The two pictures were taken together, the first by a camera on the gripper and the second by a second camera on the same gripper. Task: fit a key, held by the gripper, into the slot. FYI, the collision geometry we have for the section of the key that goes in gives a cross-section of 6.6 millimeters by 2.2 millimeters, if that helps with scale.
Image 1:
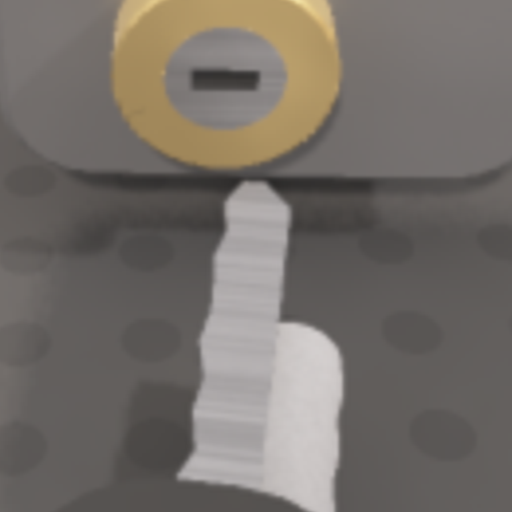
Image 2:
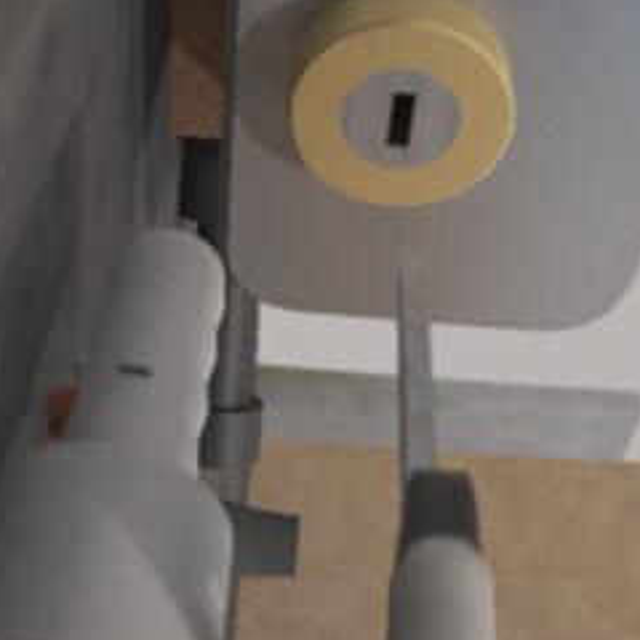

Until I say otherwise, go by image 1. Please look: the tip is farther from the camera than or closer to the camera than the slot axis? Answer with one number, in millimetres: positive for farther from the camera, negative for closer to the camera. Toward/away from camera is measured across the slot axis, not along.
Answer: -1
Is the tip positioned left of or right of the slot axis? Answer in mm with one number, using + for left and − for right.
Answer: -2
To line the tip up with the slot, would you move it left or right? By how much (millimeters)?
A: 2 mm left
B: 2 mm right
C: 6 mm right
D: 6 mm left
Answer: A
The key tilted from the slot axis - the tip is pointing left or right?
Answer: Right
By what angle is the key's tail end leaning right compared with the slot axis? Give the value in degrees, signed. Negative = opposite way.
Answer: -7
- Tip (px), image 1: (254, 192)
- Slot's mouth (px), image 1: (225, 79)
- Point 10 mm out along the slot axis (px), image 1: (227, 137)
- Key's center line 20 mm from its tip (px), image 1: (230, 357)
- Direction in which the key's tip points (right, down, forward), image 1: [0.17, -0.62, 0.77]
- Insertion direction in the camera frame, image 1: [0.04, -0.62, 0.78]
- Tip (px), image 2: (411, 264)
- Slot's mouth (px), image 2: (401, 120)
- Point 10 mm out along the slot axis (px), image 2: (402, 179)
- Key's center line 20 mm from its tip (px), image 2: (417, 409)
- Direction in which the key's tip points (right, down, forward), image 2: [0.01, -0.52, 0.86]
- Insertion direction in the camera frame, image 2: [0.01, -0.62, 0.78]
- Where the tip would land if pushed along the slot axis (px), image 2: (408, 138)
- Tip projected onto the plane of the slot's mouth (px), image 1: (247, 71)
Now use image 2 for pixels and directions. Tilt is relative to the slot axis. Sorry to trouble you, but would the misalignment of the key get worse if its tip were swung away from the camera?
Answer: Yes
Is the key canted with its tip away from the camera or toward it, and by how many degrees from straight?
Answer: Tip away from the camera, 7°
